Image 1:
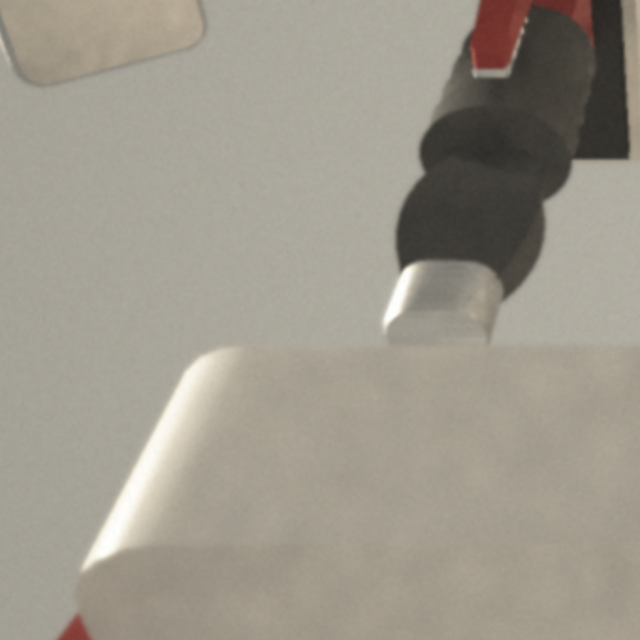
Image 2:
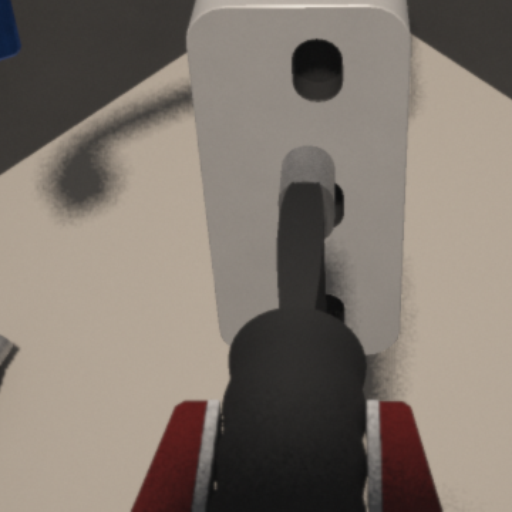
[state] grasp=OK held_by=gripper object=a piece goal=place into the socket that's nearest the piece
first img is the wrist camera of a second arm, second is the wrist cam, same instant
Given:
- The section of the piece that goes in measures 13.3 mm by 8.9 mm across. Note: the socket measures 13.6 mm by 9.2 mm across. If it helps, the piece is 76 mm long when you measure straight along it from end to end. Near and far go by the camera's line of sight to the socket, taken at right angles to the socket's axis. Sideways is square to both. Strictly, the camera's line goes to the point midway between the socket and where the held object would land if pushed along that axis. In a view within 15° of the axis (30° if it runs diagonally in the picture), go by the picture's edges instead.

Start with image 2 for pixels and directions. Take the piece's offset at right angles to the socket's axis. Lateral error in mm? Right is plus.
-0.6 mm
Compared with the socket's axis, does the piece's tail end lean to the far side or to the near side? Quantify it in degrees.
Far side, 1 degree
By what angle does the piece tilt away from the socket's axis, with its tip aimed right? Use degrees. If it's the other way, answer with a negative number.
0
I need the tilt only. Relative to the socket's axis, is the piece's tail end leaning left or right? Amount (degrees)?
0 degrees
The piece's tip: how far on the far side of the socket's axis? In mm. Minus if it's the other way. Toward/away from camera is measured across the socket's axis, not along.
2.8
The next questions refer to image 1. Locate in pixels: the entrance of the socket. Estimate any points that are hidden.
(356, 522)
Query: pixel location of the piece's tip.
(436, 336)
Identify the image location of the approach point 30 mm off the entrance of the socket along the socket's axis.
(415, 337)
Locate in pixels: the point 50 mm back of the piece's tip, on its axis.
(506, 127)
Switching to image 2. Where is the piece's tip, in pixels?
(308, 175)
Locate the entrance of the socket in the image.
(317, 71)
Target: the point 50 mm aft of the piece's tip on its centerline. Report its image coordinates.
(294, 423)
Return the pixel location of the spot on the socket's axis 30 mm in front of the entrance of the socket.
(312, 165)
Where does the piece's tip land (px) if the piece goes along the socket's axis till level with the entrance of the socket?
(313, 83)
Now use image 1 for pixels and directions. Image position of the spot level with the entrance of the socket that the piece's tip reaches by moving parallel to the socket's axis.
(382, 516)
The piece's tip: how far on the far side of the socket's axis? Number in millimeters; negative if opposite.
-1.7
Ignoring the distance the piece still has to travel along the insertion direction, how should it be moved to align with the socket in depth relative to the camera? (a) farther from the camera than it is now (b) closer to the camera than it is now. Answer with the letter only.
a
